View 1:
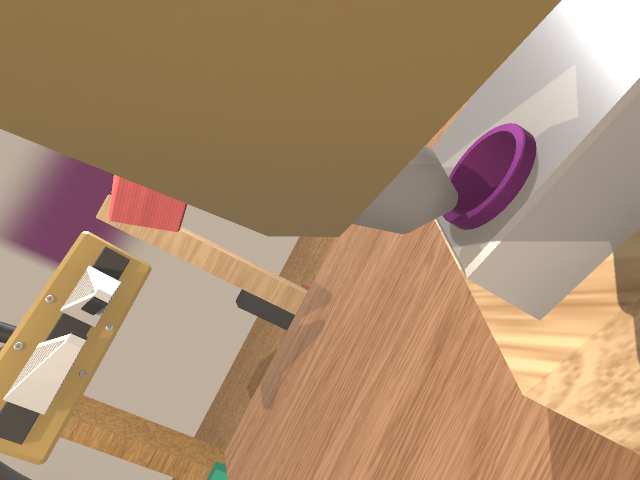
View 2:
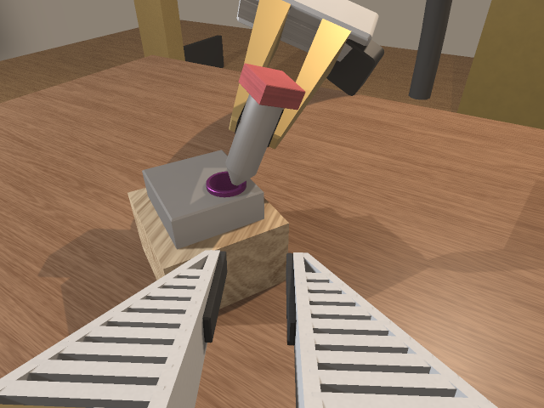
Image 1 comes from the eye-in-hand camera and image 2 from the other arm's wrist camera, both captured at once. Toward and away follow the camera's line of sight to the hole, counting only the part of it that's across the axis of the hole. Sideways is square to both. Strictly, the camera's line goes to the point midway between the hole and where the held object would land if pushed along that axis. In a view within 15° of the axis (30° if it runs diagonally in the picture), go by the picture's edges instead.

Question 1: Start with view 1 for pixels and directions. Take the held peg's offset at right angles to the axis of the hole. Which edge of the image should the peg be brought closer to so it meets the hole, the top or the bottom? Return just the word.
top

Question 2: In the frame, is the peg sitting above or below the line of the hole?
Below

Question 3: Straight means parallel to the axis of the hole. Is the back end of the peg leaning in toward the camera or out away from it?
toward

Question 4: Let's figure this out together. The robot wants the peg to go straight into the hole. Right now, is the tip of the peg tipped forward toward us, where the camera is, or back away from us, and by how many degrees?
Back away from us, 17 degrees.

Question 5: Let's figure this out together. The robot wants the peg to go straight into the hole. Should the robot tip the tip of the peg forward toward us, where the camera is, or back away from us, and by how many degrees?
Forward toward us, 17 degrees.

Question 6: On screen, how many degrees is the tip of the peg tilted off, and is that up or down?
12°, up
